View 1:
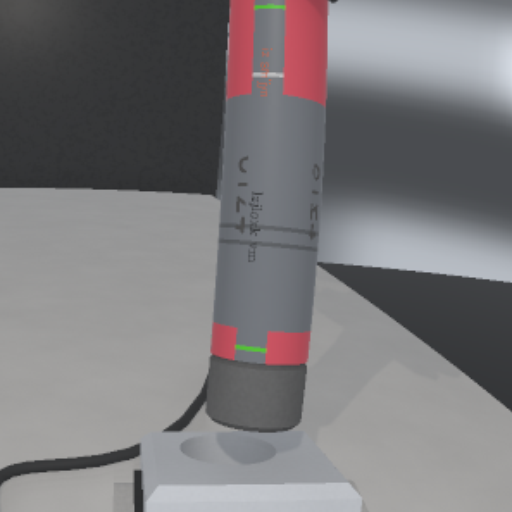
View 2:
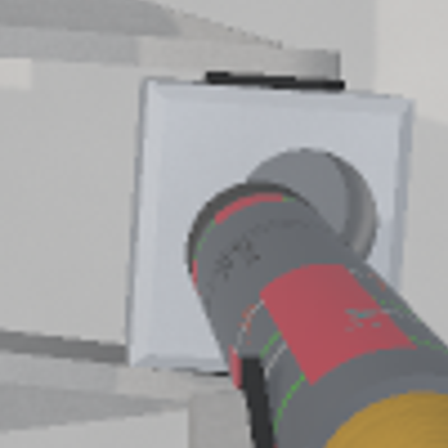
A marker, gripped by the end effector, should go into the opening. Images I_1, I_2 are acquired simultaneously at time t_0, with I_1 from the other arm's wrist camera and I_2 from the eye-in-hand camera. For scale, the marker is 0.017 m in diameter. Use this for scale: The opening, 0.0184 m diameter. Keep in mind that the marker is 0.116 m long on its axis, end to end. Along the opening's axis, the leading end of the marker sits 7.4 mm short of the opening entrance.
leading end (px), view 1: (252, 420)
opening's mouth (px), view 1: (228, 448)
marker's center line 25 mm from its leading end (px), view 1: (265, 278)
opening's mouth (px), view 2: (305, 222)
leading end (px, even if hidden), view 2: (255, 250)
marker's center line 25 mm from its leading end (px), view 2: (282, 291)
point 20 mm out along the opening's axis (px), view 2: (328, 240)
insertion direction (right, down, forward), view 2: [-0.02, -0.10, 0.99]
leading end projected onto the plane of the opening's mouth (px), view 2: (249, 243)
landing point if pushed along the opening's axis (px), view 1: (250, 460)

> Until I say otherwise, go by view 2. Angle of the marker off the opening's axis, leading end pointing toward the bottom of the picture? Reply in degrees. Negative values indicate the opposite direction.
-3.1

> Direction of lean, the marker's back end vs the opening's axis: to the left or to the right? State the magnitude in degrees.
0.6 degrees right

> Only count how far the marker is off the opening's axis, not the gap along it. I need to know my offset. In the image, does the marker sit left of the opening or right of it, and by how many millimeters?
Left of it, 6.9 mm

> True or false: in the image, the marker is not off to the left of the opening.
False

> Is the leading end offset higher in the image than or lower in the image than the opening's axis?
lower

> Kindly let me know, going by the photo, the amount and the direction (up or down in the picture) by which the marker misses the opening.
Down, 2.6 mm
